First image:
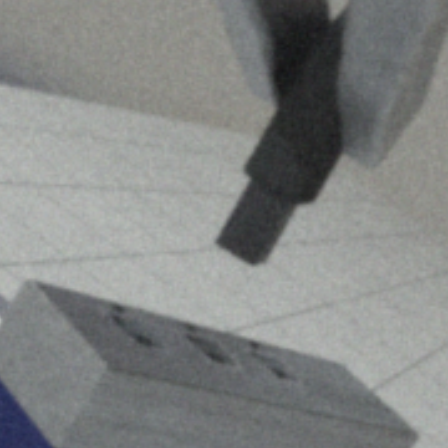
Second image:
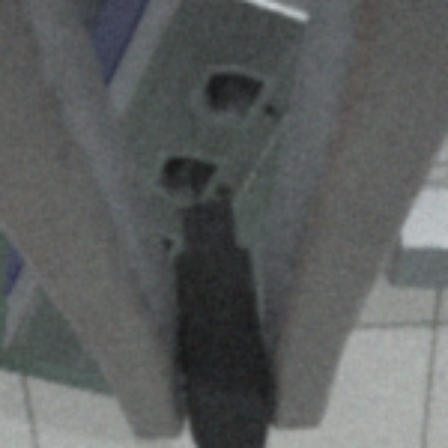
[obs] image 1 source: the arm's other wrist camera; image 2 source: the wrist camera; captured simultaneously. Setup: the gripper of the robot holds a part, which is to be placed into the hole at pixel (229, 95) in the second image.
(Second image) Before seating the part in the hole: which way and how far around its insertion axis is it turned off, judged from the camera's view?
counterclockwise 27°
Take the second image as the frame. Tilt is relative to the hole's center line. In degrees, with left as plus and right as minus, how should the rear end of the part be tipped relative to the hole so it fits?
+2°
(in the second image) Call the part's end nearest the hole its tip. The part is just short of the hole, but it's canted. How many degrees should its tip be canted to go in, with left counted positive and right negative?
-2°
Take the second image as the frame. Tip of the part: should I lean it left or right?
Right.
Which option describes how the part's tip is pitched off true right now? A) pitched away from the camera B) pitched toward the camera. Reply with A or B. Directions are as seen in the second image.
A
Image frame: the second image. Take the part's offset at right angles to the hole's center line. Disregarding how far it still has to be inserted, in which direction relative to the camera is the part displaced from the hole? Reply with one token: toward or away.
away
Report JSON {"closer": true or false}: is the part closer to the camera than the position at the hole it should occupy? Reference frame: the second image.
{"closer": false}
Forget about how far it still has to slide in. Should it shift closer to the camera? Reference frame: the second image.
Yes
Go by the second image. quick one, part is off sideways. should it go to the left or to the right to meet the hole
to the right
